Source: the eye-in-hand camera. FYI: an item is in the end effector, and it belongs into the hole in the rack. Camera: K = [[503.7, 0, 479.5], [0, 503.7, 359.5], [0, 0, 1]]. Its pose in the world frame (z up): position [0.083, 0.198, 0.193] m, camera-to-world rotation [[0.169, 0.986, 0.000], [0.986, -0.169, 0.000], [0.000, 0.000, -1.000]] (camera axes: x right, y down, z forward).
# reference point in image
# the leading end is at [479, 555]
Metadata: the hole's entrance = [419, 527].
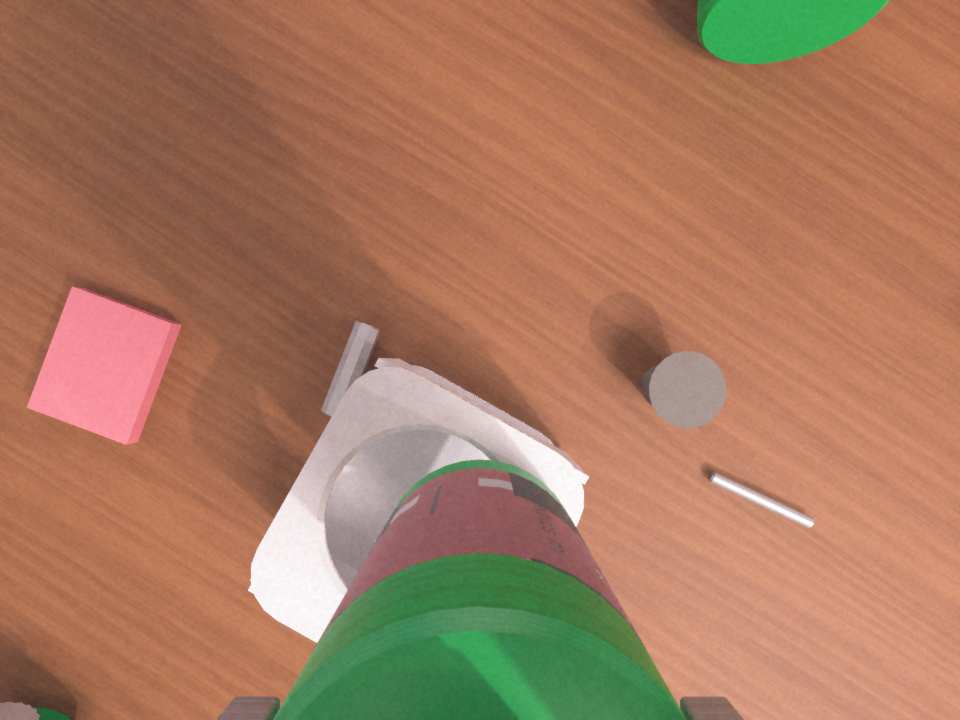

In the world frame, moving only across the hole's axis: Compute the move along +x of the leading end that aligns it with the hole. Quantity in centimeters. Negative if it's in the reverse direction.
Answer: -1.10
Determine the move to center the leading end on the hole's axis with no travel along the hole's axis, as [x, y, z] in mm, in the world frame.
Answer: [-11.0, -18.5, 0.0]
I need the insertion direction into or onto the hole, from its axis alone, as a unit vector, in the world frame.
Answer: [0.00, 0.00, -1.00]
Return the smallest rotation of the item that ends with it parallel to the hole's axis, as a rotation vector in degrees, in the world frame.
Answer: [0, 0, 0]
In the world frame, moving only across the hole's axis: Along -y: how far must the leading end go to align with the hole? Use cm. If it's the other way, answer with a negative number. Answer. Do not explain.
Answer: 1.85
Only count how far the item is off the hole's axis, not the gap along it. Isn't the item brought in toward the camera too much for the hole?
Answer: No
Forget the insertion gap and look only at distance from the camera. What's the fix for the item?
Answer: Move it toward the camera.
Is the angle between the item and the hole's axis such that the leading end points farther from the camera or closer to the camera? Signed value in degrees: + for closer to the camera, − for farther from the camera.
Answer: 0
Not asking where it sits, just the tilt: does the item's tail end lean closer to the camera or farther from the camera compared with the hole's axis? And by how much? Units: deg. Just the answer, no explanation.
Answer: 0°
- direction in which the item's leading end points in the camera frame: [0.00, 0.00, 1.00]
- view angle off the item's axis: 21°
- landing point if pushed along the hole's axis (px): [479, 550]
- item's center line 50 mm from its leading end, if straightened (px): [479, 641]
